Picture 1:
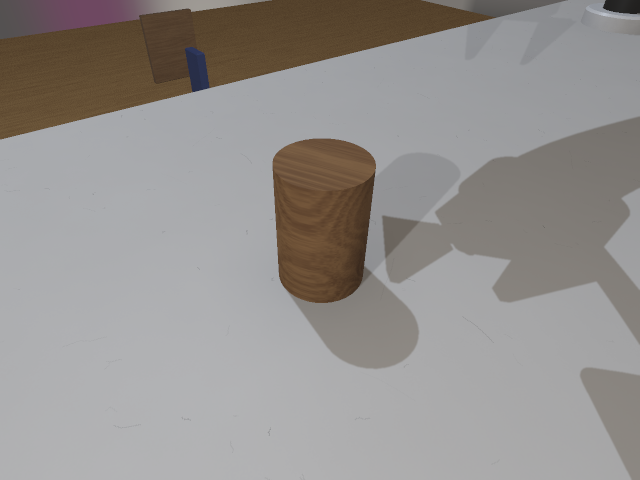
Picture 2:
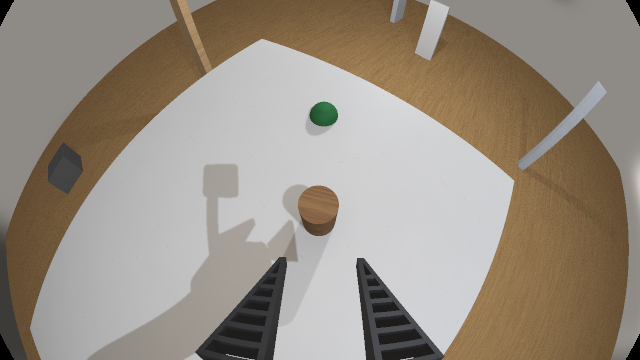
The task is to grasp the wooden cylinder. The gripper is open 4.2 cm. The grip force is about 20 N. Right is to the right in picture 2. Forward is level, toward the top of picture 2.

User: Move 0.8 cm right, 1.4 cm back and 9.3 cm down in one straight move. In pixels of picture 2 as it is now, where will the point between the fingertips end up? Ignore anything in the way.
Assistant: (329, 283)

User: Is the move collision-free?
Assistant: Yes.
